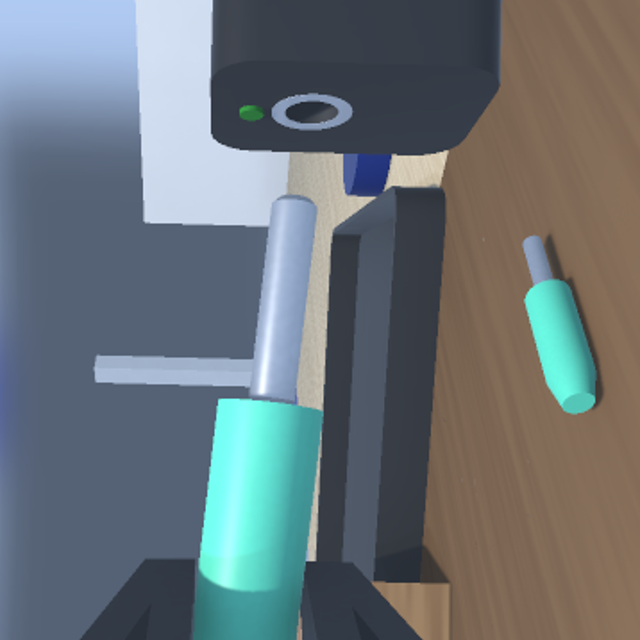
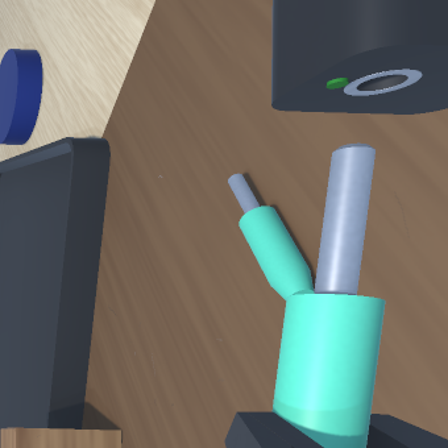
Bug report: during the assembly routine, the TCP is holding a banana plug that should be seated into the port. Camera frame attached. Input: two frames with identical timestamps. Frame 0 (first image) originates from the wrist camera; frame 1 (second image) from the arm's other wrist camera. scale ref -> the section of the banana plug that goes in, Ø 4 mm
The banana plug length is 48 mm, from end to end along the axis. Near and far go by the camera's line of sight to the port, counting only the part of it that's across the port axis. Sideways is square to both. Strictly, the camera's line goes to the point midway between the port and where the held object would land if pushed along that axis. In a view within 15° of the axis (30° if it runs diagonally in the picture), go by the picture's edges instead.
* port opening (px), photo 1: (311, 112)
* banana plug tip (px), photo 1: (295, 199)
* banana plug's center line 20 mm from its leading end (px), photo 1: (268, 428)
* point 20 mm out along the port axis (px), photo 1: (305, 349)
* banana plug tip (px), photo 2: (354, 147)
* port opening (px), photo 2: (381, 82)
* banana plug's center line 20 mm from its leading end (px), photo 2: (332, 316)
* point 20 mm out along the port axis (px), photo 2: (380, 257)
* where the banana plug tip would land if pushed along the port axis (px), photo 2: (354, 92)
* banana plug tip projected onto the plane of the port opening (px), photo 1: (297, 124)

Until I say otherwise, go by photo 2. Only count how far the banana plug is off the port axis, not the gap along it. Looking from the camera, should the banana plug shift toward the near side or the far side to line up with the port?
Near side

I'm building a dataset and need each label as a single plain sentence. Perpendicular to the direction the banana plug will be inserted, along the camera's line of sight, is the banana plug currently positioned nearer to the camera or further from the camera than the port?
It is positioned further from the camera.

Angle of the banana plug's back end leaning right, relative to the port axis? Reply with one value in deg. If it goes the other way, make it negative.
-5

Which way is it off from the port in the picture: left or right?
Left
